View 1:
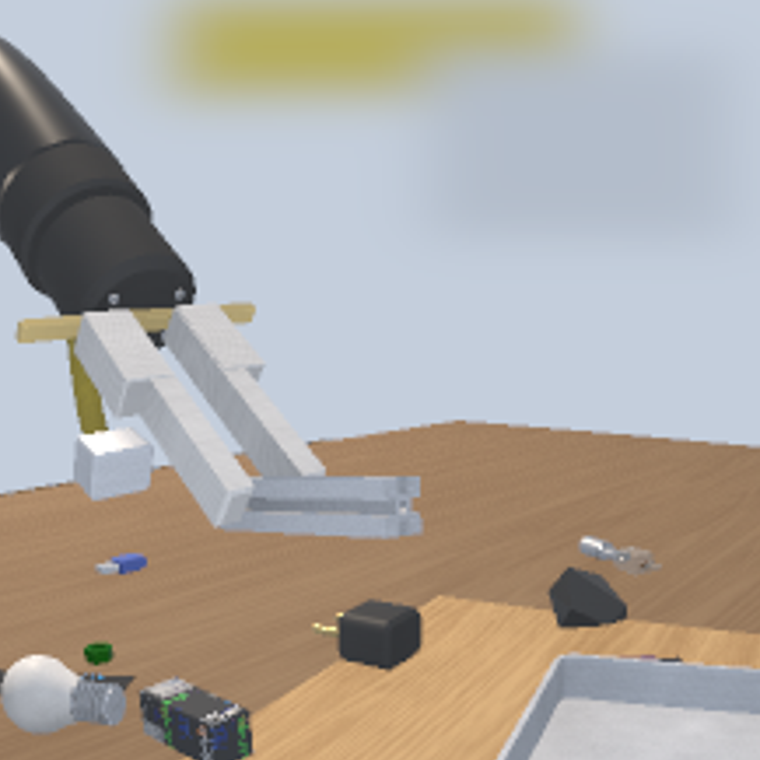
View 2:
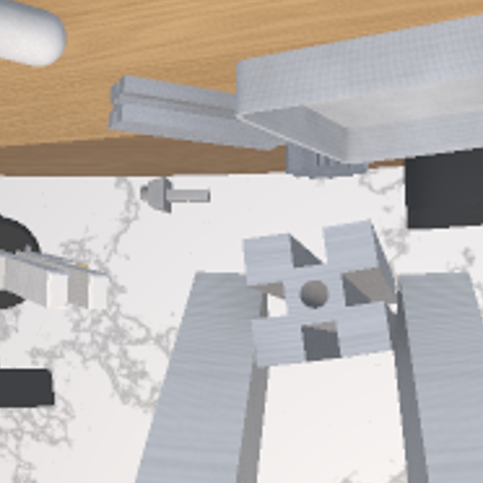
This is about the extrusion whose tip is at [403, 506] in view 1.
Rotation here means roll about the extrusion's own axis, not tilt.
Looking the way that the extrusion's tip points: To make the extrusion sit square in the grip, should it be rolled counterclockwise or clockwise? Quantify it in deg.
8 deg clockwise
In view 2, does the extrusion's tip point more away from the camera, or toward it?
away
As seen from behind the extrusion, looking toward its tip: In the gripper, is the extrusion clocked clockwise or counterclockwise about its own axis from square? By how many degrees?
8 deg counterclockwise
